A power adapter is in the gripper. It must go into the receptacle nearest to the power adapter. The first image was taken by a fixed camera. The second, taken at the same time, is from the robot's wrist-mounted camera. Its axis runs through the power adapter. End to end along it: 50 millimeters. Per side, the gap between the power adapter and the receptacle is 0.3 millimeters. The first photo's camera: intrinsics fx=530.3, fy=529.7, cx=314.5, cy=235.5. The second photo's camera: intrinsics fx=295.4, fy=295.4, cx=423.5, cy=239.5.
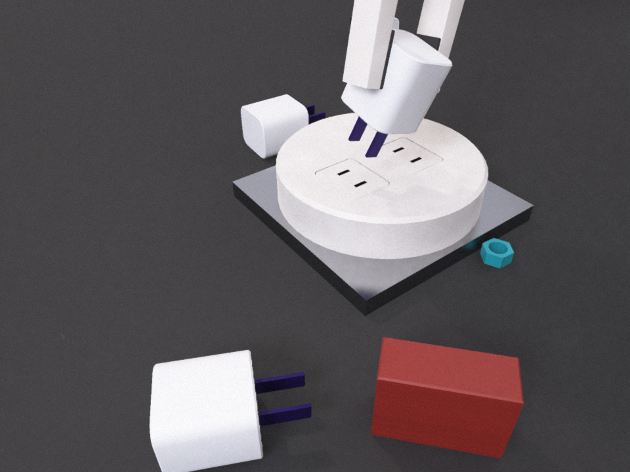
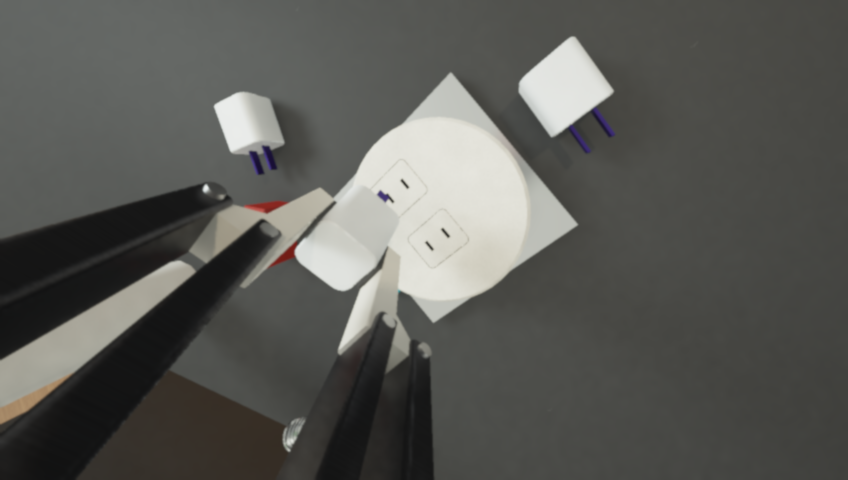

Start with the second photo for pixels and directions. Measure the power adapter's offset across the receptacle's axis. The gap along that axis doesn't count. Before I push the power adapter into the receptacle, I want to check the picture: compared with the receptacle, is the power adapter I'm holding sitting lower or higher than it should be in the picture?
lower
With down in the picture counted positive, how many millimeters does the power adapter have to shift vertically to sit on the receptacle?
-3 mm
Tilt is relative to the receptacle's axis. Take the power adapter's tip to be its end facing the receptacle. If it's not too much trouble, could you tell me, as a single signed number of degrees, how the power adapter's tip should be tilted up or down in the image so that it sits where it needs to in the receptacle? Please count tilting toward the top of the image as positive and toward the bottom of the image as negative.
-21.3°
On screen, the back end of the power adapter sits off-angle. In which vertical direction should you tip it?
Up
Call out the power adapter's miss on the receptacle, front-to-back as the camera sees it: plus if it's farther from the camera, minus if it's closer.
+5 mm
